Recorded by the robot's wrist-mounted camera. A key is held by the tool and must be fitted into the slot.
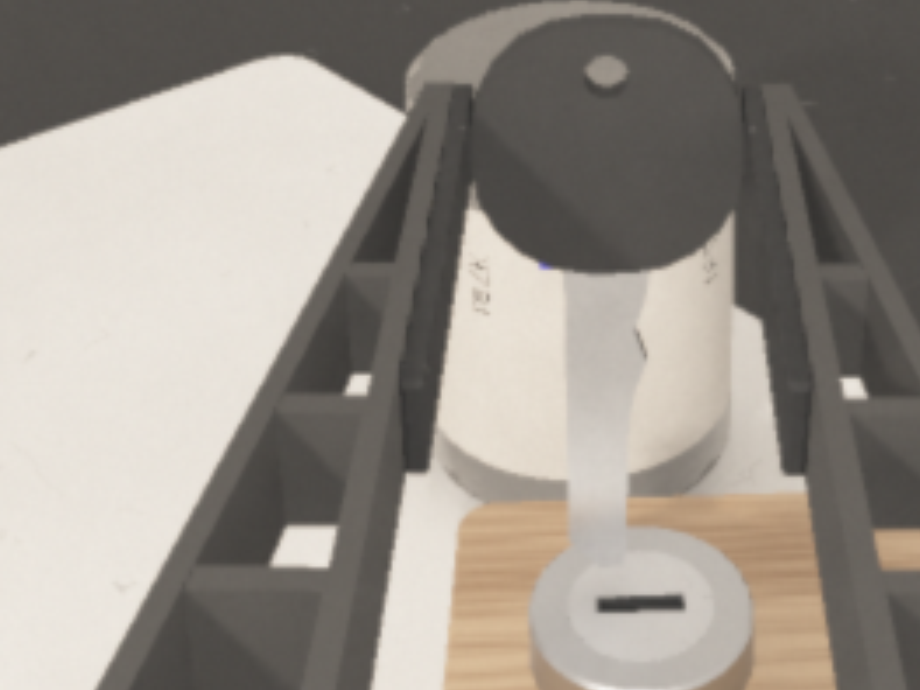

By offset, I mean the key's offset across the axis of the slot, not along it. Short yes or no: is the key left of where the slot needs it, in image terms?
Yes
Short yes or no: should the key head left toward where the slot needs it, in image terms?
No
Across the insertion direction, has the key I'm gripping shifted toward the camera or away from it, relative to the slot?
It has shifted away from the camera.
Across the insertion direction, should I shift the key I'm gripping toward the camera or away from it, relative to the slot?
I should shift it toward the camera.
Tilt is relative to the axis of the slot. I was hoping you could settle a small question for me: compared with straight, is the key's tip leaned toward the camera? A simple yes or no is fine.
Yes
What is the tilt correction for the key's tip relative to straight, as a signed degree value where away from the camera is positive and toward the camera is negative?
+2°
